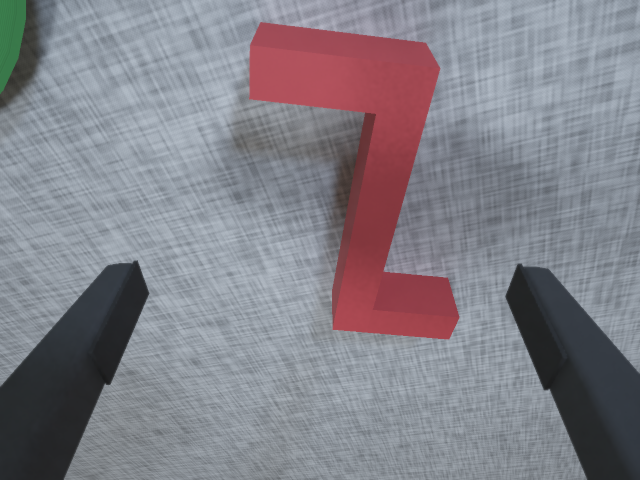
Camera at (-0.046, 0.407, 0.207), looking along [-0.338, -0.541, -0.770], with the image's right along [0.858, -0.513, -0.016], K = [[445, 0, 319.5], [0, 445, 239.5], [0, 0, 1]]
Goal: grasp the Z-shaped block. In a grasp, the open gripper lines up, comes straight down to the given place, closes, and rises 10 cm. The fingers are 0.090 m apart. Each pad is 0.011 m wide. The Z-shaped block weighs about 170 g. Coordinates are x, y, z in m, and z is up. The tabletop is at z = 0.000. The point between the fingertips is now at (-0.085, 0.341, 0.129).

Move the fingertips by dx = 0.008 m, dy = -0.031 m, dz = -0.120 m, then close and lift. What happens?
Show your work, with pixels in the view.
Open fingertips: (280, 137) and (466, 138)
Their height above the table: 0.009 m
Way in: clear.
The fingers overlap it by 0.025 m from their tips.
Width at the pads: 0.021 m
Once gripped, the pads press on it head-on.
Weight: about 170 g
Center of mass: (371, 209), 0.037 m horizontally from the middle of where it's gripped
The pads can hold that.
Answer: It's held firmly, and lifts cleanly.
